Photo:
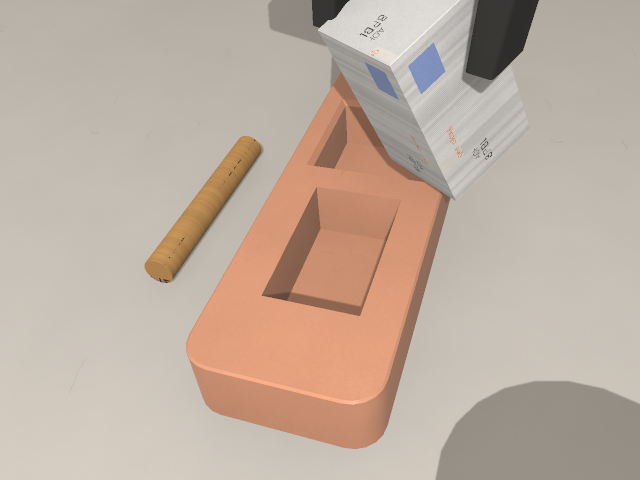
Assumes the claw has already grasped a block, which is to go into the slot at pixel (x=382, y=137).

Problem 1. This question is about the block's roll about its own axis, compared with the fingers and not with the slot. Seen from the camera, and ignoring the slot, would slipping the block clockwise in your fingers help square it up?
No
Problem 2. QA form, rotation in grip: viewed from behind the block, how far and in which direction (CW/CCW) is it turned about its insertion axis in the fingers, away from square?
18° CW
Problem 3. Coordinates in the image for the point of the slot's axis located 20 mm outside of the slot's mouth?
(382, 93)
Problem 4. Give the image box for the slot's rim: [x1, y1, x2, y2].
[313, 101, 447, 178]
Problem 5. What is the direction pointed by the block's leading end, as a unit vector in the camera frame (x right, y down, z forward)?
[0.44, 0.53, 0.72]
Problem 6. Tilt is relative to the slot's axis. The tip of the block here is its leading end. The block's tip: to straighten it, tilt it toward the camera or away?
Toward, by 12°.
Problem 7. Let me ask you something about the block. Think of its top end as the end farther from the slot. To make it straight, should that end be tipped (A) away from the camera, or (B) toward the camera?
A
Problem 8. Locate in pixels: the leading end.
(457, 145)
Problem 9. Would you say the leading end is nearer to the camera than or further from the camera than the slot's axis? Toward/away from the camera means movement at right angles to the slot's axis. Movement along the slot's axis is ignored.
nearer
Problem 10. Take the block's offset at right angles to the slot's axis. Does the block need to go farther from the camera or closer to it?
Farther from the camera, by 19.4 mm.
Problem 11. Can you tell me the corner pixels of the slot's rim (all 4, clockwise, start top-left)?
(345, 101), (447, 113), (425, 178), (313, 162)
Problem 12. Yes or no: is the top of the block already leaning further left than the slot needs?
yes
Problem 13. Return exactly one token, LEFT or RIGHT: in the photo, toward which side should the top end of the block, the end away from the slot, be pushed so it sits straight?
RIGHT
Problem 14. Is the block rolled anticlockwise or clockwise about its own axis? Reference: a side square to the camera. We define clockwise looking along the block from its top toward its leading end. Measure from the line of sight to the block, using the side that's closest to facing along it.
anticlockwise
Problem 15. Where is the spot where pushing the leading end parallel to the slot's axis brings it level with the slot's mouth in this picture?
(455, 169)
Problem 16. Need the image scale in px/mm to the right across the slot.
2.5
